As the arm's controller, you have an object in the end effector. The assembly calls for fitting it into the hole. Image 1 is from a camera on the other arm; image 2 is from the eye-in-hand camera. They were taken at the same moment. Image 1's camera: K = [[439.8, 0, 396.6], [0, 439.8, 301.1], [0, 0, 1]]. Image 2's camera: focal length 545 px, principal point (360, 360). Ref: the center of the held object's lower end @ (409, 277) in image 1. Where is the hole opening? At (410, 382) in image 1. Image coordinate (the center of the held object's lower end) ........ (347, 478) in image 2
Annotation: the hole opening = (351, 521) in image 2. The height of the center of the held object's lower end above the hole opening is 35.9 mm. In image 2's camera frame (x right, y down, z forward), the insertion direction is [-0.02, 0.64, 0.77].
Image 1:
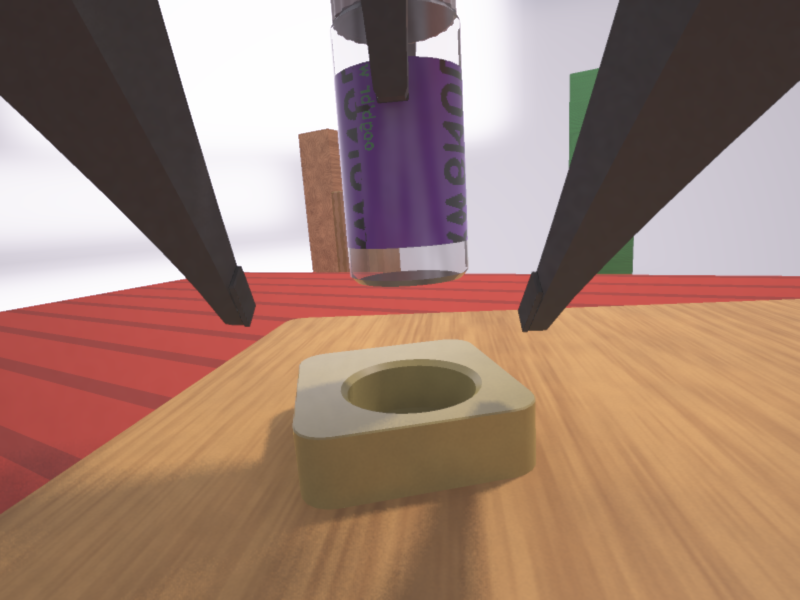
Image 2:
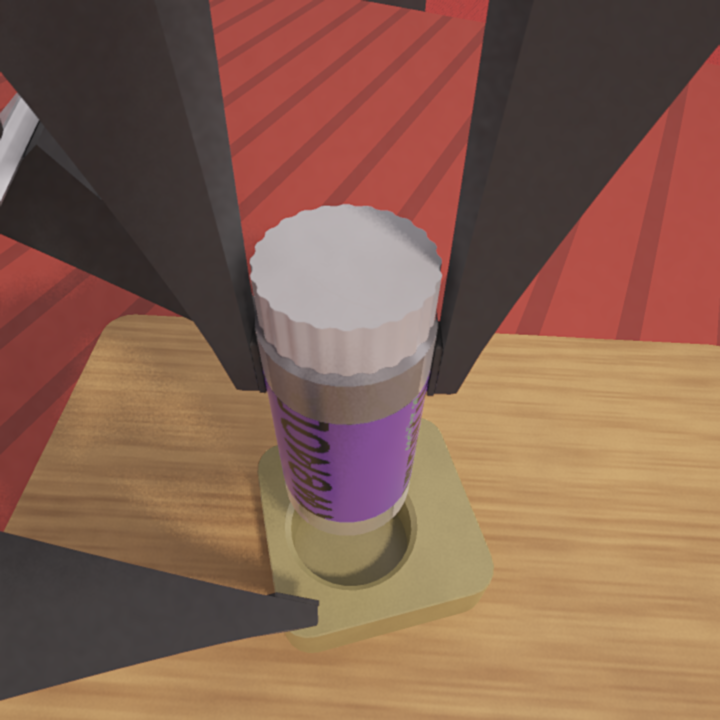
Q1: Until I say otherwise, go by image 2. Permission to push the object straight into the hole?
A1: Yes. It's lined up and straight, so push it straight in.
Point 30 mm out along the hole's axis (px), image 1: (405, 295)
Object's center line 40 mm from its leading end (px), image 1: (401, 146)
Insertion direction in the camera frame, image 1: [0.07, 0.98, 0.20]
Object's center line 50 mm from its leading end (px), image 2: (347, 378)
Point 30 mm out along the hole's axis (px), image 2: (351, 482)
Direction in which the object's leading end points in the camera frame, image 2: [-0.01, 0.64, 0.77]
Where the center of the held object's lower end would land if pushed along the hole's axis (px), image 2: (347, 526)
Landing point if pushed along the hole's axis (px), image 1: (416, 383)
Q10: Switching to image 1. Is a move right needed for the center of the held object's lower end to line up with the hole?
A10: No
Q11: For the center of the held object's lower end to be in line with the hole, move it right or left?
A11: Left
